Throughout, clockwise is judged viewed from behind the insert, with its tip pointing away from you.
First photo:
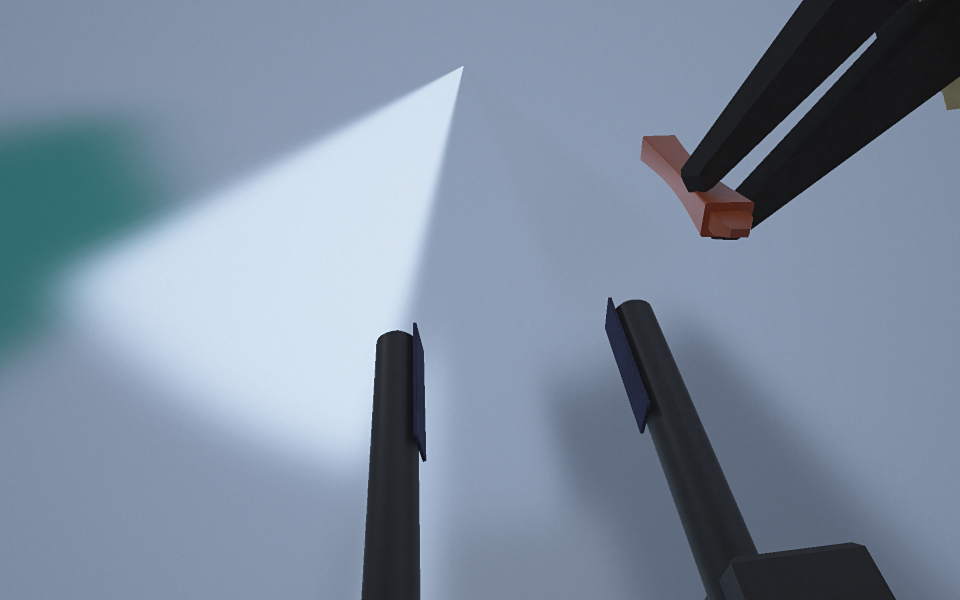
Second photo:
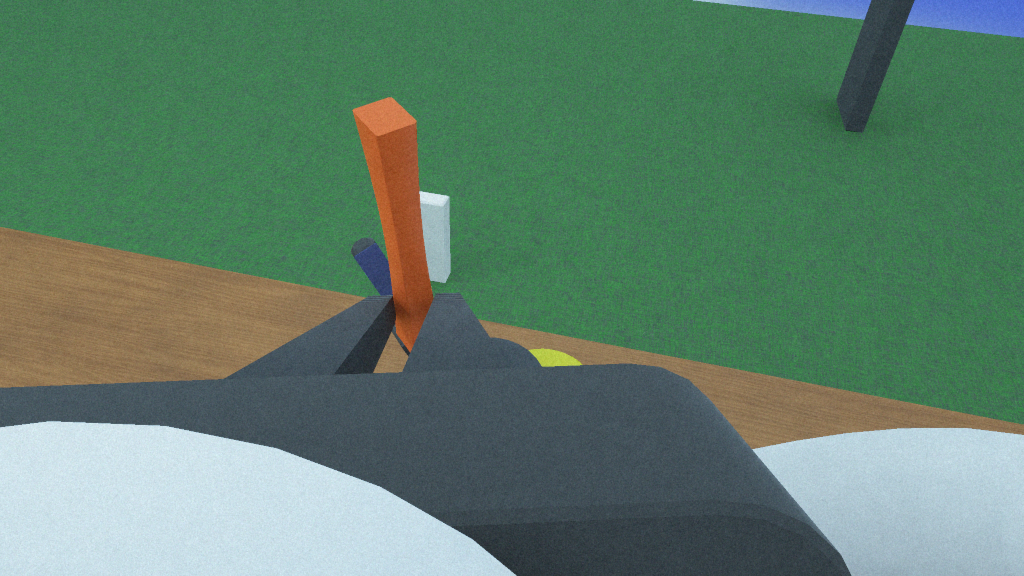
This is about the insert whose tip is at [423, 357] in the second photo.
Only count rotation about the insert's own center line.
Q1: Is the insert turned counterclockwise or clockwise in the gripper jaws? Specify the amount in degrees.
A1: Counterclockwise, 31°
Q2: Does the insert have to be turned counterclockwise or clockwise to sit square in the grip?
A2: Clockwise
